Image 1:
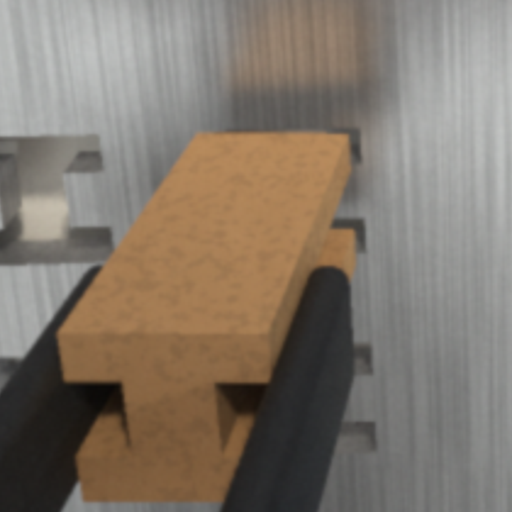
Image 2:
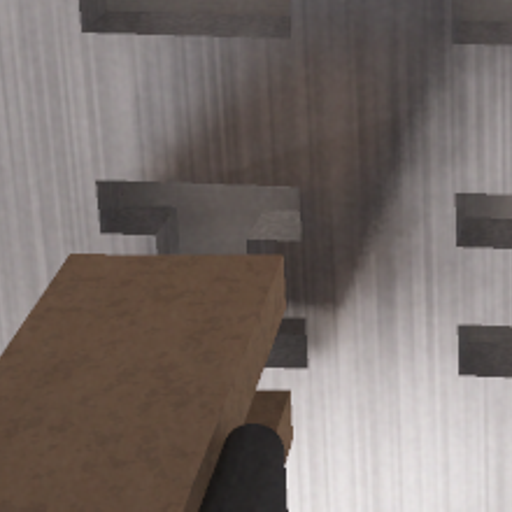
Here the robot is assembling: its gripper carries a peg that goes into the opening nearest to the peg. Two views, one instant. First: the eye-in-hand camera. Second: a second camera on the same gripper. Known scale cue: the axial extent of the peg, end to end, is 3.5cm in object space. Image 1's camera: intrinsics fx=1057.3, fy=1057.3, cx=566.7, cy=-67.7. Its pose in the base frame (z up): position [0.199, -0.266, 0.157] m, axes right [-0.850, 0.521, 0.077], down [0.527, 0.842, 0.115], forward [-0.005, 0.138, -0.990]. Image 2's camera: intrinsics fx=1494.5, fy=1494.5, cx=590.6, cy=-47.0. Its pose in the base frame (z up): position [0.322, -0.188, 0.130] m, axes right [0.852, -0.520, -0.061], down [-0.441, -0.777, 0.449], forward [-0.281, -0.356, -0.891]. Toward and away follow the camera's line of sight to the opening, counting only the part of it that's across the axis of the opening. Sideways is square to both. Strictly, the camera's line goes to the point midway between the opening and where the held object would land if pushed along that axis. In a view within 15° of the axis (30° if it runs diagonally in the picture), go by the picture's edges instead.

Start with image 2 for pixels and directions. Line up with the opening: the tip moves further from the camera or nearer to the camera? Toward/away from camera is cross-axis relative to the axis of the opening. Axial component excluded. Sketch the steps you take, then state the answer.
Image 2: tip at (183, 348), opening at (203, 276)
Image 1: tip at (278, 200), opening at (291, 193)
Let g be the gap along the axis, d the offset away from image 2's camera, and s the offset to the right in image 2
s ≈ 1.8 mm
In image 2 it looks 5.8 mm out along the axis: 0.55 g + 0.83 d - 0.01 s = 5.8
In image 1 it looks 1.1 mm out along the axis: 0.52 g - 0.83 d - 0.17 s = 1.1
Solving: g = 6.8 mm, d = 2.5 mm
Answer: Nearer

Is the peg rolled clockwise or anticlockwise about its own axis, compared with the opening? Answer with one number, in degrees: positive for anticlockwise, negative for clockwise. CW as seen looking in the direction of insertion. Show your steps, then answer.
Across its tip, its midline runs from (79, 348) to (288, 348)
Matched to the opening, that would run from (79, 348) to (288, 348)
So it's rolled about 0°
Answer: 0

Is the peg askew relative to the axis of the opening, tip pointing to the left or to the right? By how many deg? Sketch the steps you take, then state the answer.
Tip at (183, 348)
20 mm back along its center line: (111, 502)
If it were straight, that would be at (92, 501)
The difference has a component of 16.5 px to the right
At about 14.29 px/mm, that's 16.5 / 14.29 = 1.2 mm
Its tail end leans asin(1.2 / 20) = 3° that way, so its tip points to the left
Answer: Left, 3 degrees

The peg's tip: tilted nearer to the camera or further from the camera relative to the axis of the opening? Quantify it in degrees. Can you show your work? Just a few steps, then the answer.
Tip at (183, 348)
20 mm back along its center line: (111, 502)
If it were straight, that would be at (92, 501)
The difference has a component of 8.5 px nearer to the camera
At about 11.77 px/mm, that's 8.5 / 11.77 = 0.7 mm
Its tail end leans asin(0.7 / 20) = 2° that way, so its tip points further from the camera
Answer: Further, 2 degrees

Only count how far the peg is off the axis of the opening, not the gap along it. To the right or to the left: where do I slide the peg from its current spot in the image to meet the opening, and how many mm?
To the left, 1.8 mm

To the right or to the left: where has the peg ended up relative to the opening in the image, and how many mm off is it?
To the right, 1.8 mm
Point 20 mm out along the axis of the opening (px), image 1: (258, 292)
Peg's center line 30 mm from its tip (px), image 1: (193, 376)
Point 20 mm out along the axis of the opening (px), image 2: (120, 409)
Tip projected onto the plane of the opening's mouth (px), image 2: (208, 307)
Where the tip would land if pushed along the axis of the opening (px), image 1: (288, 171)

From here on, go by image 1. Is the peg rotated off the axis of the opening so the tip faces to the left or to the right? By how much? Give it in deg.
Right, 4 degrees

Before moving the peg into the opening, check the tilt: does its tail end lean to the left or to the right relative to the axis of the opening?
Left
